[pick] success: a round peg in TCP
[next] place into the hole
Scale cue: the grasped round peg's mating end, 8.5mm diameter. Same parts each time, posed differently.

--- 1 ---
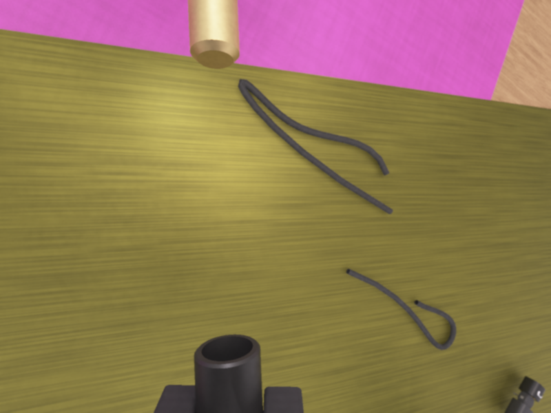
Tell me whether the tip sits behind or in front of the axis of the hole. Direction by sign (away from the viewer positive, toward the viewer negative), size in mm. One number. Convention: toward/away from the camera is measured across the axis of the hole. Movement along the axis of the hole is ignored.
0
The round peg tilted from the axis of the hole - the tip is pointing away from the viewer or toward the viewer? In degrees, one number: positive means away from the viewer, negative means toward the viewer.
0
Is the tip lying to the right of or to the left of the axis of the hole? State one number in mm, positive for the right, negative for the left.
0
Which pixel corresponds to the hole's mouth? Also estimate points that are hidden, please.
[227, 347]
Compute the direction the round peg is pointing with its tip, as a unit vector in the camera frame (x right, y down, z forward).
[0.04, 1.00, 0.00]
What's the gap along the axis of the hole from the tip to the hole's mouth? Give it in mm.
50 mm

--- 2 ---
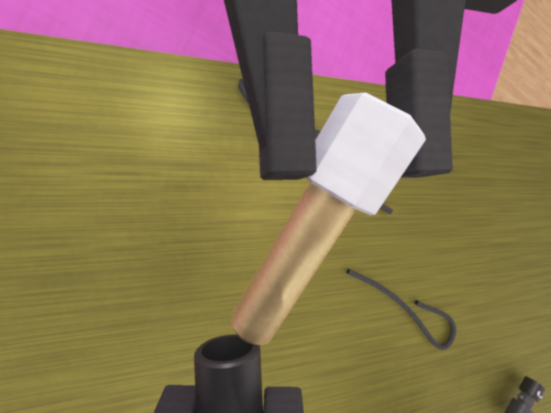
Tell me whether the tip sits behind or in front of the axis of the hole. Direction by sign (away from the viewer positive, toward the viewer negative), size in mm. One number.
2
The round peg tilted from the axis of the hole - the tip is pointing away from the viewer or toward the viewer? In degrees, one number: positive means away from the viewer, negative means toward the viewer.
19
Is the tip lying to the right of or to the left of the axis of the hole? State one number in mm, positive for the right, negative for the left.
4
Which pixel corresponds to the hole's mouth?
[227, 347]
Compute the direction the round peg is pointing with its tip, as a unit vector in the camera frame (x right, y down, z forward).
[-0.49, 0.84, 0.21]
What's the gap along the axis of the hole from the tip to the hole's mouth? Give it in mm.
2 mm
